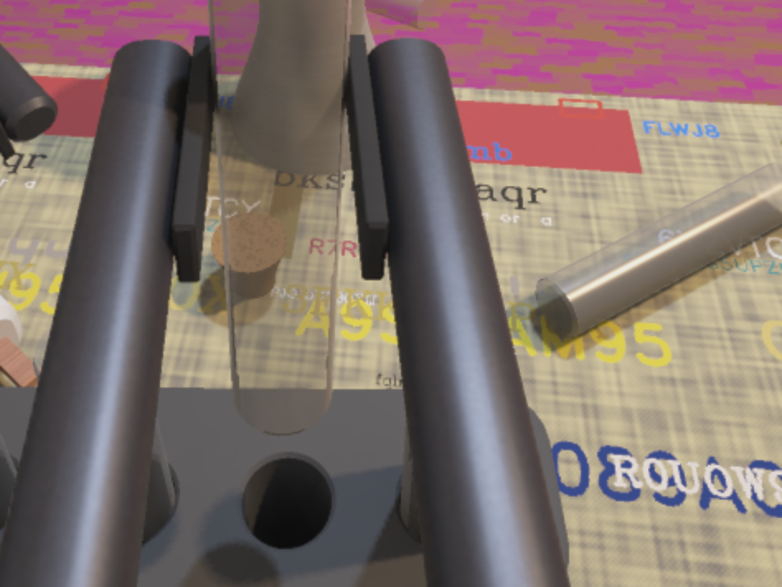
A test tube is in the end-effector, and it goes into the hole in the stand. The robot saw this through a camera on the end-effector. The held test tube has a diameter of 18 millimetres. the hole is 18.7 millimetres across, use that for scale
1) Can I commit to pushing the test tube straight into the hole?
No. Tilt the test tube's tail end 2° left, pivoting on its bottom. Move the test tube 1 mm left. Then guide it straight in.
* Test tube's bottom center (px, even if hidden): x=282, y=391
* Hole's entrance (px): x=286, y=499
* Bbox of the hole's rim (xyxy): [241, 456, 331, 546]
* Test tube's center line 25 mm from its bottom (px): x=281, y=304
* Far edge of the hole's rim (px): x=282, y=456
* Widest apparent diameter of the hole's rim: 93 px
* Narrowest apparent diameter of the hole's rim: 89 px
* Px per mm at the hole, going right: 4.9
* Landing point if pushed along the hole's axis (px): x=291, y=499
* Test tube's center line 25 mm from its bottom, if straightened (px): x=275, y=306
